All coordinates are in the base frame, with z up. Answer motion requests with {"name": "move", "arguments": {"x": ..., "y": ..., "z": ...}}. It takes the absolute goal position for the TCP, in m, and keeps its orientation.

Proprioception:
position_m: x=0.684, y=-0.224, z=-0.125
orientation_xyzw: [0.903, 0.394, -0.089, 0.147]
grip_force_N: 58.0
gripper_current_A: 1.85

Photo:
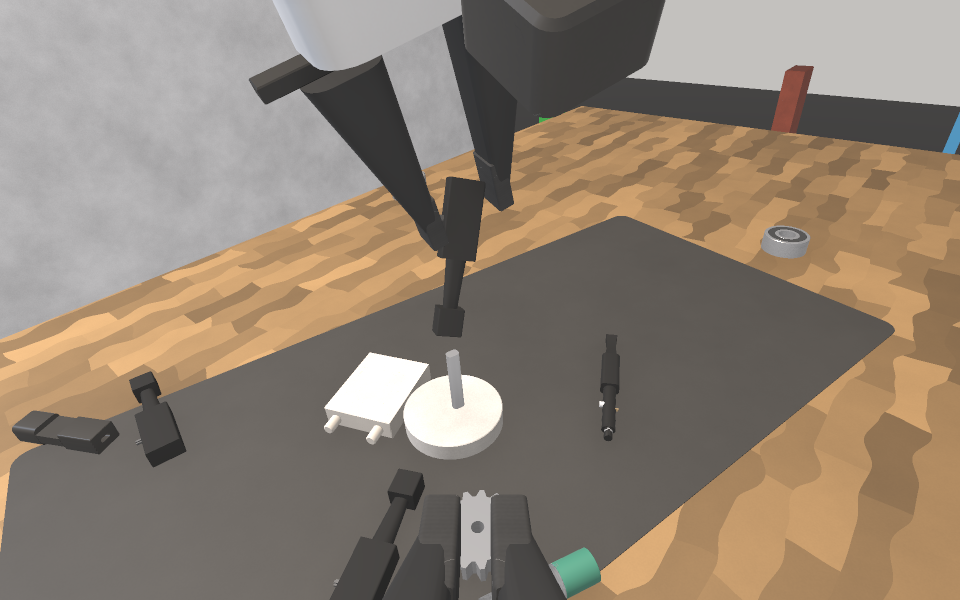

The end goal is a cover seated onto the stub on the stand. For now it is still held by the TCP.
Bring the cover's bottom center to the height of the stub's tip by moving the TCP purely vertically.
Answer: {"name": "move", "arguments": {"x": 0.684, "y": -0.224, "z": -0.142}}
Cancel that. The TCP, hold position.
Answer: {"name": "move", "arguments": {"x": 0.684, "y": -0.224, "z": -0.125}}
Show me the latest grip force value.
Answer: 58.0 N
